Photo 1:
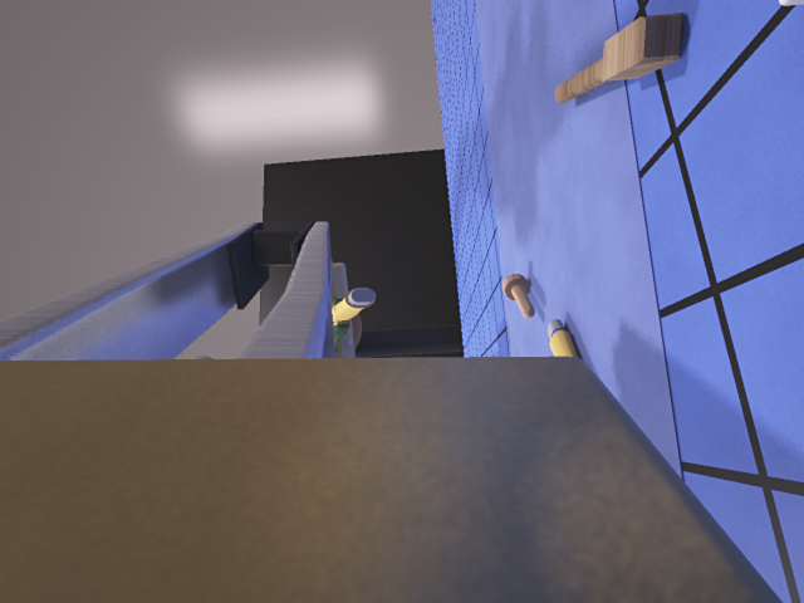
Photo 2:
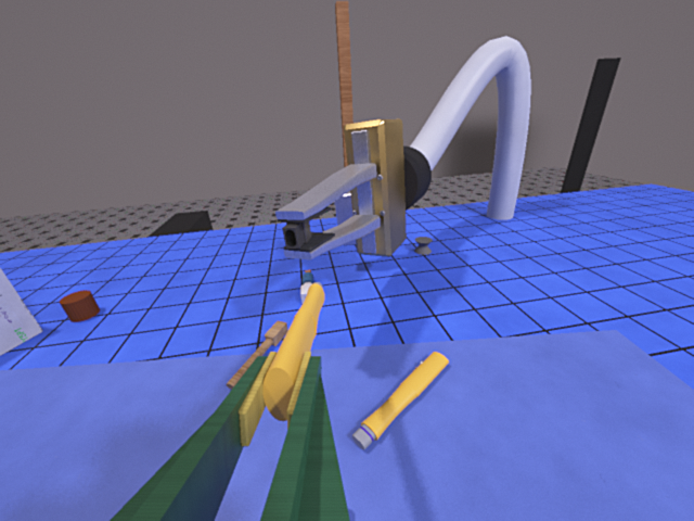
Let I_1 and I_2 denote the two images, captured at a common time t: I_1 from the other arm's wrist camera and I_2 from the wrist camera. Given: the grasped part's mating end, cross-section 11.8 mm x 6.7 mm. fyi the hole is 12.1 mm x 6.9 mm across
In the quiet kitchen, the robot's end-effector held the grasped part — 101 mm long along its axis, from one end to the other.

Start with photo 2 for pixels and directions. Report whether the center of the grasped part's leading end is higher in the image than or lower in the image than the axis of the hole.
lower
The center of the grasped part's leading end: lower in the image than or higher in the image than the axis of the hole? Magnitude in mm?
lower, 25.1 mm
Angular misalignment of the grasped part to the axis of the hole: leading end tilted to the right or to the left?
left
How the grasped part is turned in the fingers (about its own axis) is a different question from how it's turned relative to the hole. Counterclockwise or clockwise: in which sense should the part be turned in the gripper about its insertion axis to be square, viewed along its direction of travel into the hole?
Clockwise
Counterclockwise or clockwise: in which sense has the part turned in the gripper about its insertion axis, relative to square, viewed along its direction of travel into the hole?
Counterclockwise
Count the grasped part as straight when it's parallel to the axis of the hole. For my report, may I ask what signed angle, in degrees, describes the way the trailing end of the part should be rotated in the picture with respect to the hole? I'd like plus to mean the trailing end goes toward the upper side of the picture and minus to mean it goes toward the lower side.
-15°
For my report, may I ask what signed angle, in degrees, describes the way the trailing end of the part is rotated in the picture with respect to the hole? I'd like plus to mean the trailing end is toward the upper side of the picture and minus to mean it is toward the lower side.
+15°
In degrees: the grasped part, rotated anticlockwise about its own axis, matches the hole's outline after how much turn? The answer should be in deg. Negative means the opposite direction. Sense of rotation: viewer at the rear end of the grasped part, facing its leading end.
0
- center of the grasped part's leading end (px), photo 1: [363, 295]
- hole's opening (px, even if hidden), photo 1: [292, 251]
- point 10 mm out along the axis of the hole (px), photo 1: [297, 252]
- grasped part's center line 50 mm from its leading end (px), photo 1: [349, 307]
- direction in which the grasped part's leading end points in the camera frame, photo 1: [0.25, -0.13, -0.96]
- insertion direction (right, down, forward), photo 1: [0.02, 0.07, -1.00]
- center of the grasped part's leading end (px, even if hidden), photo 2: [317, 291]
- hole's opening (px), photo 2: [290, 238]
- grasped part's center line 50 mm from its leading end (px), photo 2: [306, 322]
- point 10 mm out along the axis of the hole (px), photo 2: [285, 243]
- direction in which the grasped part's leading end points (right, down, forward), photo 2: [0.00, -0.17, 0.99]
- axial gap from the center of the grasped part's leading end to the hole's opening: 21.0 mm
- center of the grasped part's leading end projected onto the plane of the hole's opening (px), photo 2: [325, 275]
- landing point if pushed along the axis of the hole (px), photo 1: [359, 298]
